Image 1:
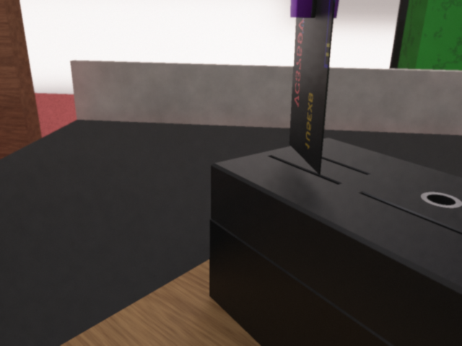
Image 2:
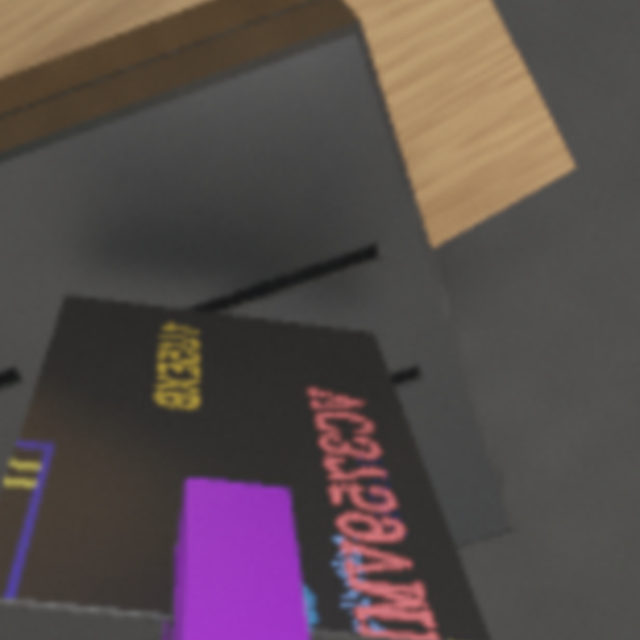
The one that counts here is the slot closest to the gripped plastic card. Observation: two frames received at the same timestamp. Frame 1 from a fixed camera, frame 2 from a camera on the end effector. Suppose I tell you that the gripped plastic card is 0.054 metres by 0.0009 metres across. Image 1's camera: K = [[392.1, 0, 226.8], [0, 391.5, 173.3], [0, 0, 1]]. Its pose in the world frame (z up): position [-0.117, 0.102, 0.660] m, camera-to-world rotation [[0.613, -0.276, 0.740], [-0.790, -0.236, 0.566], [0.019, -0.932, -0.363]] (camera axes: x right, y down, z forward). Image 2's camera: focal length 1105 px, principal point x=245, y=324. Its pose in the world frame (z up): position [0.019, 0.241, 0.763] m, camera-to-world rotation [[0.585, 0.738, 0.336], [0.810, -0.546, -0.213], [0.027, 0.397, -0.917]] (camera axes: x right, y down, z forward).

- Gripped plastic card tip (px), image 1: x=303, y=157
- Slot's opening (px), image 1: x=301, y=168
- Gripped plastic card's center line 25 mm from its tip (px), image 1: x=305, y=115
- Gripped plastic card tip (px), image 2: x=221, y=315
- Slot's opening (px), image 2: x=230, y=302
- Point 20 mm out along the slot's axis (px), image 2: x=231, y=348
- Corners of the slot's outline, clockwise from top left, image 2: x=84, y=345, x=375, y=246, x=379, y=258, x=89, y=357
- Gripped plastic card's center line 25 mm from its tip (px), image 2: x=224, y=375
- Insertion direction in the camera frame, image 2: [-0.03, -0.40, 0.92]
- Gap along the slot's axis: 7.1 mm
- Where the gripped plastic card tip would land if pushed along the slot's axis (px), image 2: x=220, y=300
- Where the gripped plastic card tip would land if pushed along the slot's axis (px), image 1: x=301, y=169
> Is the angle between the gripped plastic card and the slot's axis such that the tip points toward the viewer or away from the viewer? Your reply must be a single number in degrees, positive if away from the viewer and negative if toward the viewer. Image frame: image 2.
1
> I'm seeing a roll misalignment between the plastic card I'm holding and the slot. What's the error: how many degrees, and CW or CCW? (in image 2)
28° CW
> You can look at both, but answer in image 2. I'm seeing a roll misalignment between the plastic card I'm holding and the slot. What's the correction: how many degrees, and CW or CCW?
28° CCW
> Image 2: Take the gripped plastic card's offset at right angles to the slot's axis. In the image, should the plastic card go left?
No
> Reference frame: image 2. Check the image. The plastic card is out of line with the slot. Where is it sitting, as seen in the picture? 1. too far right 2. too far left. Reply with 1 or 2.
2
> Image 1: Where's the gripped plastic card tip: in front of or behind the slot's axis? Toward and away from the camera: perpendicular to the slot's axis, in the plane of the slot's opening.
In front
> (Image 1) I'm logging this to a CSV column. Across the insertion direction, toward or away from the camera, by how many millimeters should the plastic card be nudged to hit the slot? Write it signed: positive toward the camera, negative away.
-1.7
